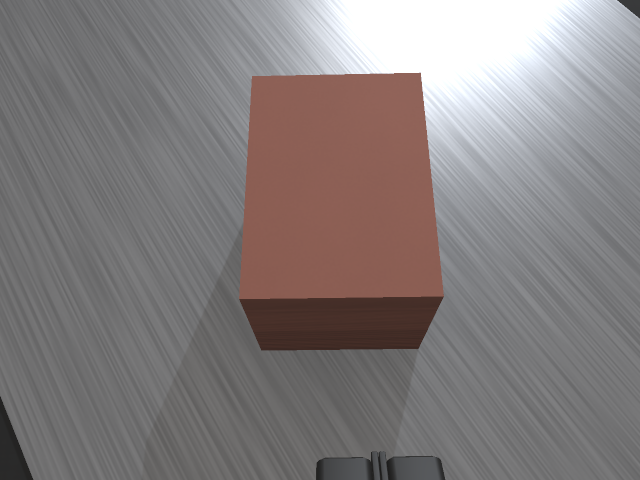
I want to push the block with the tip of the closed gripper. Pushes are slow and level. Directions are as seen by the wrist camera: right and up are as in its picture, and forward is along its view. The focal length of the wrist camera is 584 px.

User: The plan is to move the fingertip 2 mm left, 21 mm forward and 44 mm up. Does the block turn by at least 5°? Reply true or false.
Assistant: false

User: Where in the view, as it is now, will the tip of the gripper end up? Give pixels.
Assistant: [362, 278]

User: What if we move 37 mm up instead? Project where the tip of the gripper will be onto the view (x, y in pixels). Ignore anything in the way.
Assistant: [377, 316]

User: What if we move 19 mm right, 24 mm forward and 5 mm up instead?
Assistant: [438, 422]

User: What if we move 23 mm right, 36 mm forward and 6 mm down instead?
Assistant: [444, 447]
